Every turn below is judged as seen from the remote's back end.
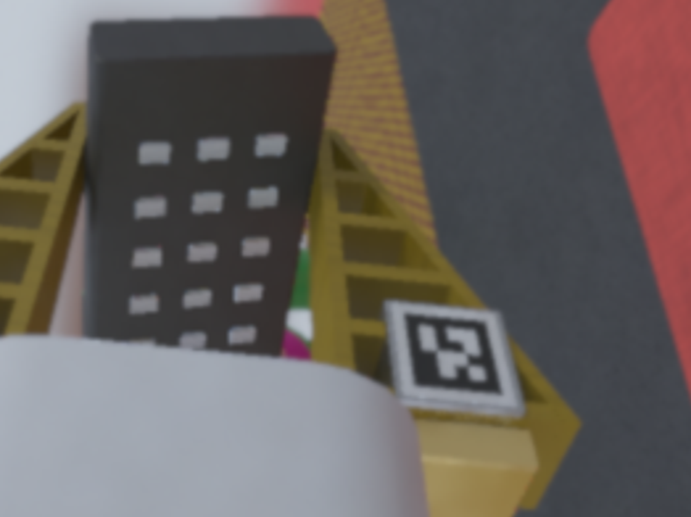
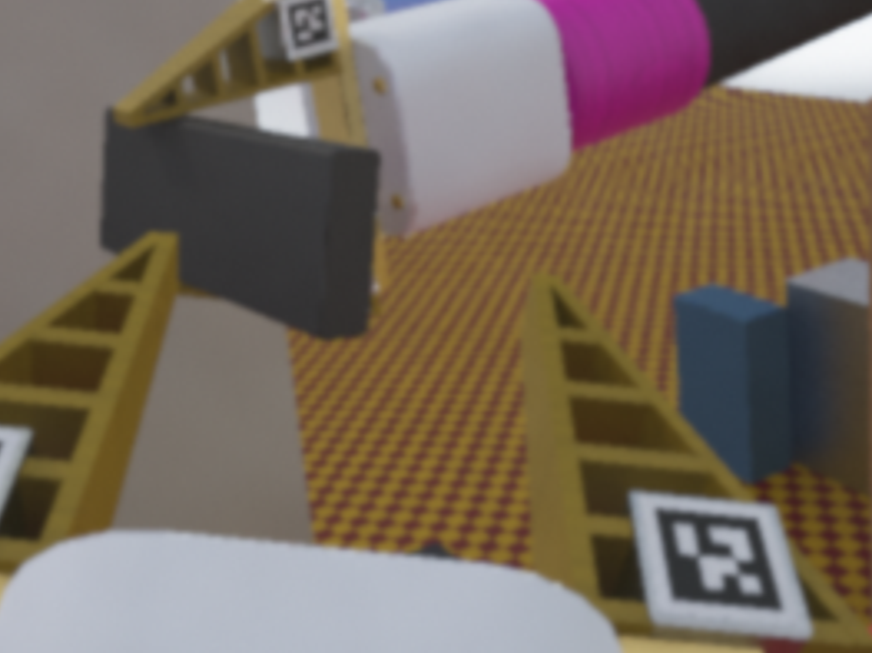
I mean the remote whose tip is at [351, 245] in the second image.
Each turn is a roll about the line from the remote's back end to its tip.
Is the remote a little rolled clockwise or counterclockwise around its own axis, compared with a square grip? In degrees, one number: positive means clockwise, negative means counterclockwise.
-16

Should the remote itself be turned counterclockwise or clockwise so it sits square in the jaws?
Clockwise

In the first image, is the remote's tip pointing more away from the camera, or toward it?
Away
